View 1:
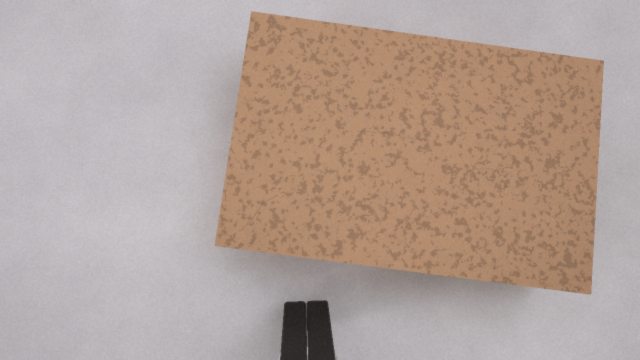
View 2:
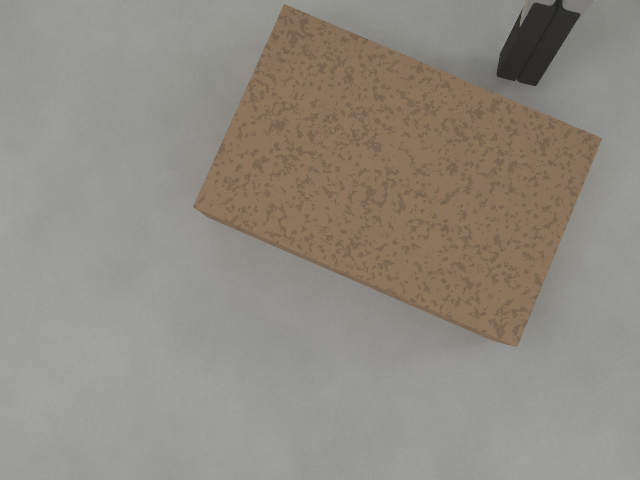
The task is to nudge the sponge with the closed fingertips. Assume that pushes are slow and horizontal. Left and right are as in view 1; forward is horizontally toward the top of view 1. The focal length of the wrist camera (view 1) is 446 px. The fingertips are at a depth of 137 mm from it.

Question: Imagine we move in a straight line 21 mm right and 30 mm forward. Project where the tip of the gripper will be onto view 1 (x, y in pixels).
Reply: (371, 216)

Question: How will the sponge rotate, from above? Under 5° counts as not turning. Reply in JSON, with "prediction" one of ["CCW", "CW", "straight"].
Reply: {"prediction": "straight"}
